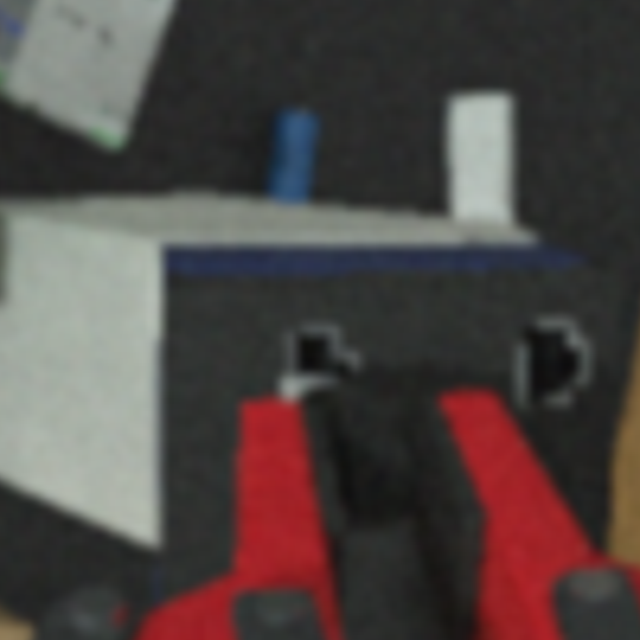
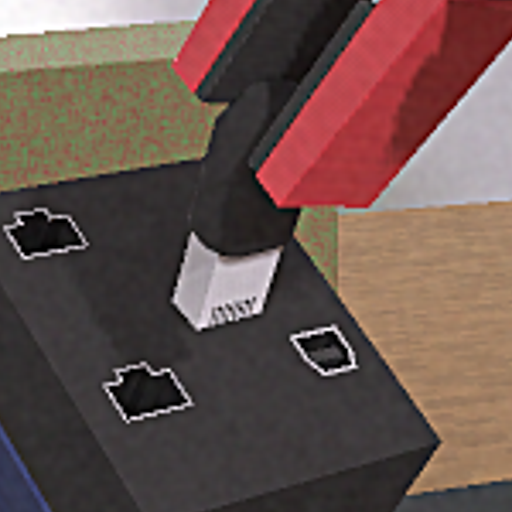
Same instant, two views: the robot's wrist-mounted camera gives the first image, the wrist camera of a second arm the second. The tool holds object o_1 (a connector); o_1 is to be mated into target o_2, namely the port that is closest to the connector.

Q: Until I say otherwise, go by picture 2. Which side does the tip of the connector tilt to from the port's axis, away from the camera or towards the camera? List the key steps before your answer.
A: If it were straight, the connector would be seen about 48° from end-on
It's seen about 51° from end-on
Its rear end leans 51 - 48 = 3° away from the camera, so its tip points towards the camera
So: Towards
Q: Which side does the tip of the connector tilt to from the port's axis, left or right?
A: Right
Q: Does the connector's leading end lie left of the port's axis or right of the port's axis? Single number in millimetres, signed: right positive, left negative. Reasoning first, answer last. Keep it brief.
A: Tip at (216, 307), port at (148, 395)
Gap along the axis ≈ 23.5 mm
Pushed straight in, it lands at (168, 407)
Its miss has a component of 23.0 px right
Scale that way ≈ 6.35 px/mm
Offset = 23.0 / 6.35 = 3.6 mm
So: 3.6
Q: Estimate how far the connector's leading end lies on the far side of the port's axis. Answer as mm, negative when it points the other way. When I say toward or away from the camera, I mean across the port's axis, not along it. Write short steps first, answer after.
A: Picture 2: tip at (216, 307), port at (148, 395)
Picture 1: tip at (306, 418), port at (313, 371)
Let g be the gap along the axis, d the offset away from picture 2's camera, and s the offset to the right in picture 2
s ≈ 3.6 mm
In picture 2 it looks 16.0 mm out along the axis: 0.7 g + 0.72 d - 0.01 s = 16.0
In picture 1 it looks 5.5 mm out along the axis: 0.21 g + 0.94 d + 0.25 s = 5.5
Solving: g = 23.2 mm, d = -0.3 mm
So: -0.3
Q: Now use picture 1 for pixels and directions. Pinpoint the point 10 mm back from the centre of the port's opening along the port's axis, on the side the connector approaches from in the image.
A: (319, 384)
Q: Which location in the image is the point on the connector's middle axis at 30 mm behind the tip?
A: (362, 463)
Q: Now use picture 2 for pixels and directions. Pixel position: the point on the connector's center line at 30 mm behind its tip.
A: (265, 146)
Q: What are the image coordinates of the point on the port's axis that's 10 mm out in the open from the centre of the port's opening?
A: (167, 354)
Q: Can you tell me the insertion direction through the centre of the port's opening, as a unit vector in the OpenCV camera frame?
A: [-0.30, 0.52, 0.80]
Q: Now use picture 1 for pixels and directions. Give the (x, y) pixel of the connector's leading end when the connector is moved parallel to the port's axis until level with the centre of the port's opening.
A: (292, 384)
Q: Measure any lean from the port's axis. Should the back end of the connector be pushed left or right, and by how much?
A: Left, 7°
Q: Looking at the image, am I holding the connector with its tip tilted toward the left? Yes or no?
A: Yes
